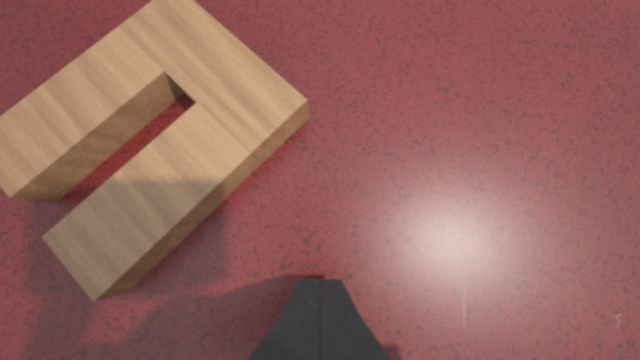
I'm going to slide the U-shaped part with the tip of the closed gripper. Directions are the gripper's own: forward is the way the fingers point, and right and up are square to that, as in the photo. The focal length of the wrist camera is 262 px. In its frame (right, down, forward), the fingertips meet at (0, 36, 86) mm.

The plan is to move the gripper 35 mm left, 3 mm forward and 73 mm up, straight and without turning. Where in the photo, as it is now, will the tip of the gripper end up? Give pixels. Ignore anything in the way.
(172, 38)

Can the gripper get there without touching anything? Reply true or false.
true
